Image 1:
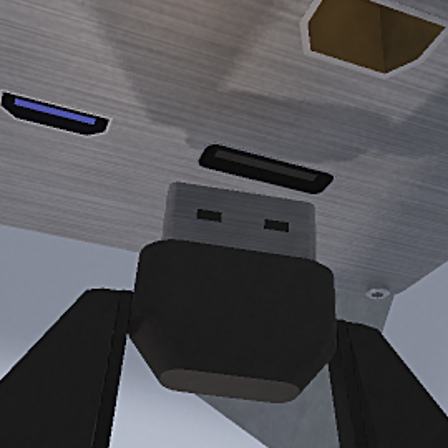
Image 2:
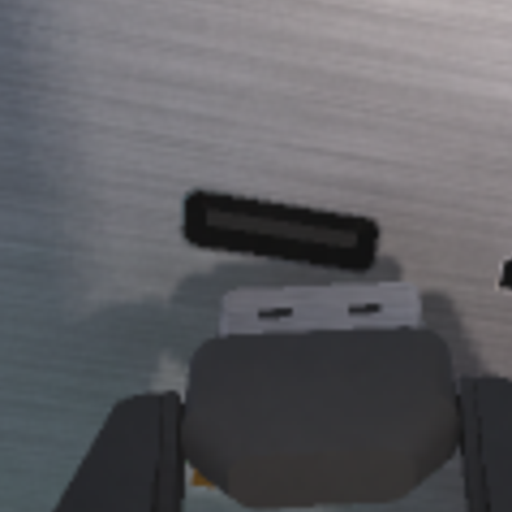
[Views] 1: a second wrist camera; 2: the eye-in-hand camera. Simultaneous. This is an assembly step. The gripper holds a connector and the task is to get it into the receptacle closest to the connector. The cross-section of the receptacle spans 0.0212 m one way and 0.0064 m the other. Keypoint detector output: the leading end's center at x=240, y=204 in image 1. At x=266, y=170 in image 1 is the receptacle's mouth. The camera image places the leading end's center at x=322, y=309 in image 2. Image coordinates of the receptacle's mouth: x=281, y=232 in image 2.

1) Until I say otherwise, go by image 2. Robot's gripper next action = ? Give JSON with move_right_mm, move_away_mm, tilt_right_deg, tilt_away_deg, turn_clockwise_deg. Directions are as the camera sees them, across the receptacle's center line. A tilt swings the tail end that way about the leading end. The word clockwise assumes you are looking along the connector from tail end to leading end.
{"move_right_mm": -5.6, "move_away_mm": -3.7, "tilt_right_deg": -4, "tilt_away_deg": -6, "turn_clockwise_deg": 11}
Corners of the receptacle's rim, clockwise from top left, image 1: x=208, y=141, x=337, y=175, x=318, y=195, x=195, y=165
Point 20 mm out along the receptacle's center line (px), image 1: x=264, y=286
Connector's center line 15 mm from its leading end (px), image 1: x=235, y=294
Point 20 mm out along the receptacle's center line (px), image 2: x=266, y=311
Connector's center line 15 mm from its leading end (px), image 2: x=322, y=392
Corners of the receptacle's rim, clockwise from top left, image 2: x=186, y=188, x=380, y=220, x=372, y=273, x=182, y=243
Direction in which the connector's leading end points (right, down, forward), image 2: [-0.09, -0.65, 0.76]
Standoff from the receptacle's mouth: 10 mm
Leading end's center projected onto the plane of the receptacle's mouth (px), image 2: x=326, y=271
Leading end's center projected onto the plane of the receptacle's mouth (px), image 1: x=242, y=148
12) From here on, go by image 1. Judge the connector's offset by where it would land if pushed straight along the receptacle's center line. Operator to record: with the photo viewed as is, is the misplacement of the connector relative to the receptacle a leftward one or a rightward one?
Leftward
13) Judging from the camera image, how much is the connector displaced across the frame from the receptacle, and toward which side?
4 mm toward the left
